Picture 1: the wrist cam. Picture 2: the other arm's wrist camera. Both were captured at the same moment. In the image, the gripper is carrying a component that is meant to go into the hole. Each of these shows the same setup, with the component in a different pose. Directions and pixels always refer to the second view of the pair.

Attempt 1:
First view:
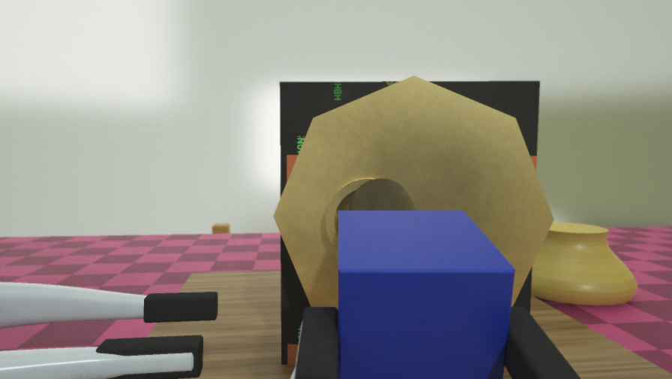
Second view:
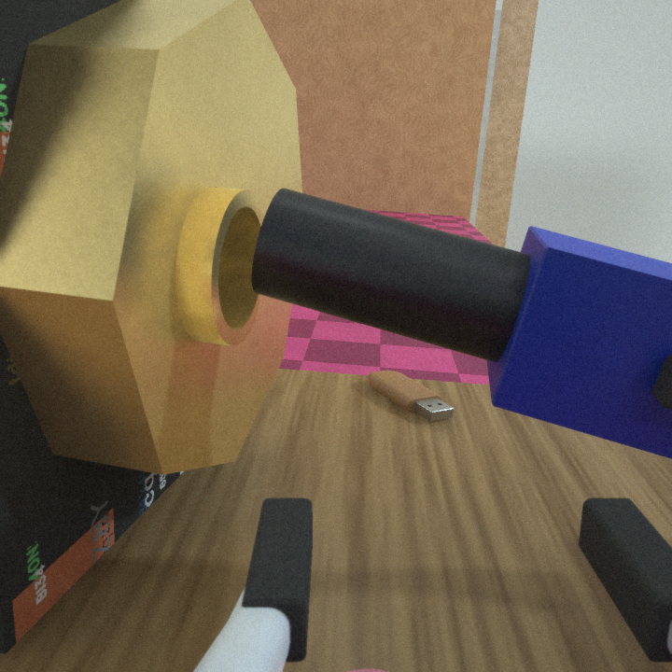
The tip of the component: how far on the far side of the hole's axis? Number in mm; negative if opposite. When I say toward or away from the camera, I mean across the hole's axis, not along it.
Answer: 4

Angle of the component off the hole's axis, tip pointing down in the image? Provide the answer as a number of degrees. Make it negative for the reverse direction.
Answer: -9

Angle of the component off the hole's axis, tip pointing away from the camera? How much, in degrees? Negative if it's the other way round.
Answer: -5

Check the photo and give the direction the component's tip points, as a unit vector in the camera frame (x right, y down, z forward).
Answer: [-0.95, -0.28, 0.10]

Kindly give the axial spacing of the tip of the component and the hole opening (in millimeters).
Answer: 5

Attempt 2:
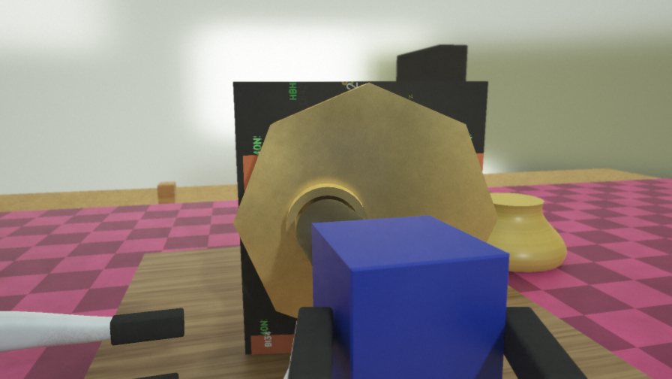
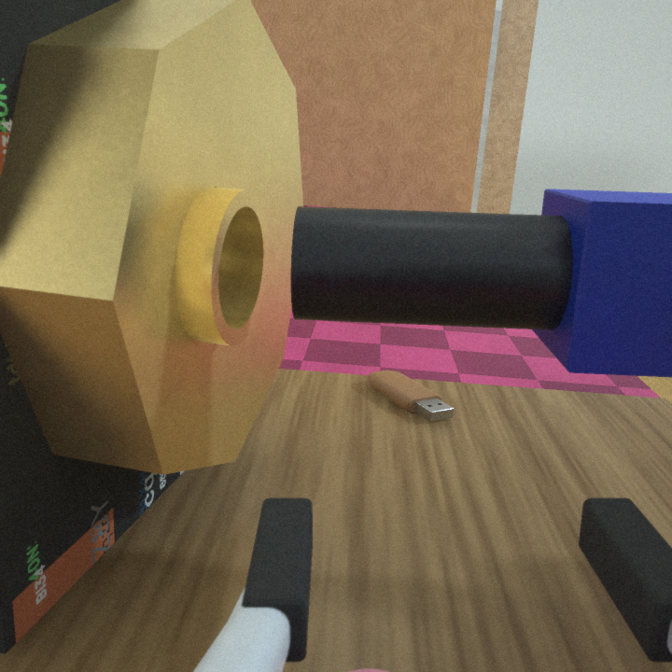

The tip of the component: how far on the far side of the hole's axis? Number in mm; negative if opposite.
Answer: -1

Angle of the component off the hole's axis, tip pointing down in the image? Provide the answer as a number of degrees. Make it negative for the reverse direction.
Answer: 4

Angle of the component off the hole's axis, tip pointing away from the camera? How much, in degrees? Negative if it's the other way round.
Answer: -10

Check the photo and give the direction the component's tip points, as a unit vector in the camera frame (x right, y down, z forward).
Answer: [-1.00, -0.04, 0.04]

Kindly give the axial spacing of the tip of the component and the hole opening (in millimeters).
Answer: 13

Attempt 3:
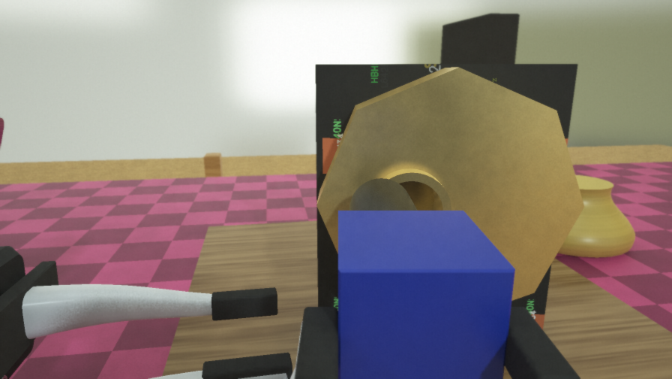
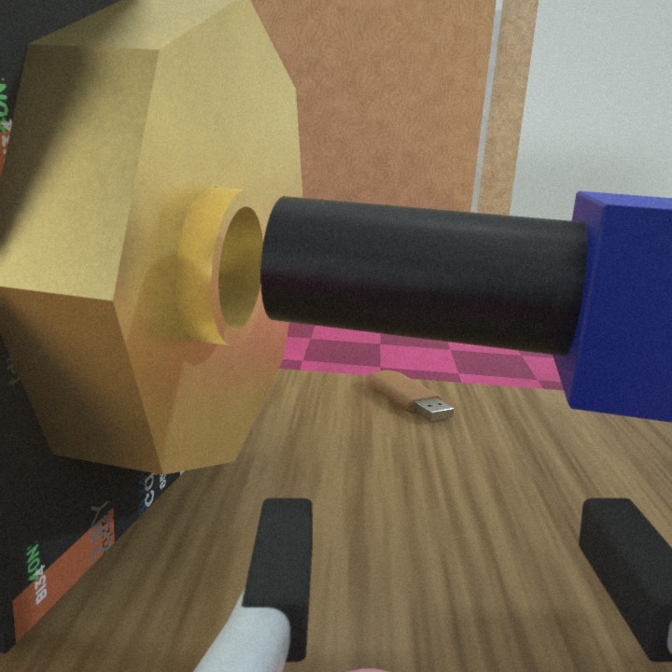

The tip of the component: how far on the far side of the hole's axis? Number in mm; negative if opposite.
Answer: -15

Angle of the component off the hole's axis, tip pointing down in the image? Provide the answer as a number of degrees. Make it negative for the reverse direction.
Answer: 0

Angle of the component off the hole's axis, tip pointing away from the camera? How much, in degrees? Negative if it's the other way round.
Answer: -1

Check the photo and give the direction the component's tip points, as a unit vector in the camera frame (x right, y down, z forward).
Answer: [-0.97, -0.12, 0.19]

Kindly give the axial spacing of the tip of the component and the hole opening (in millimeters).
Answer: 14

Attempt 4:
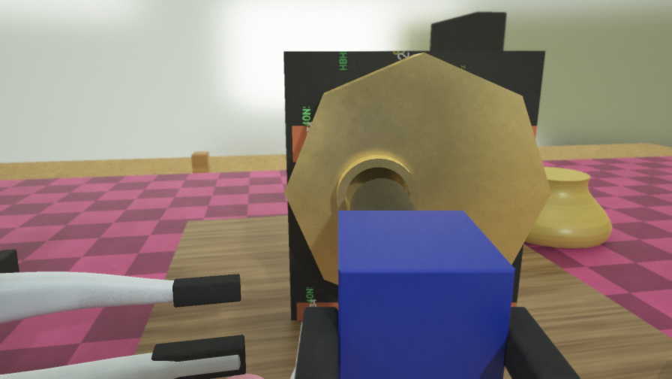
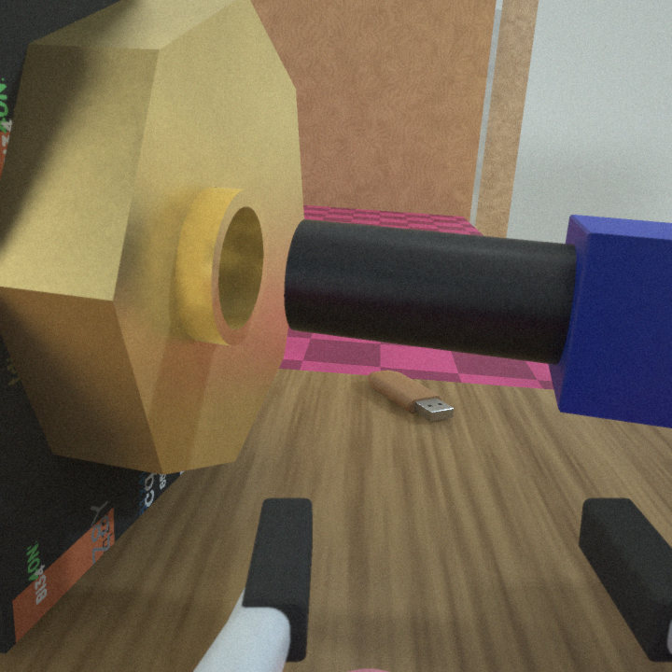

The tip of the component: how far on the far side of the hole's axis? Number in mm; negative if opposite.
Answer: 0

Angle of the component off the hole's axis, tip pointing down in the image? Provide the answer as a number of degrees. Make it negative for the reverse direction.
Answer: 0

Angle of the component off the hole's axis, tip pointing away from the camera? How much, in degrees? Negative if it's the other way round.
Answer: 0

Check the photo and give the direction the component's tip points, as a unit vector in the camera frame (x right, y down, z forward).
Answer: [-0.97, -0.13, 0.21]

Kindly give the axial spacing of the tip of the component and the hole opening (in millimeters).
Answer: 14
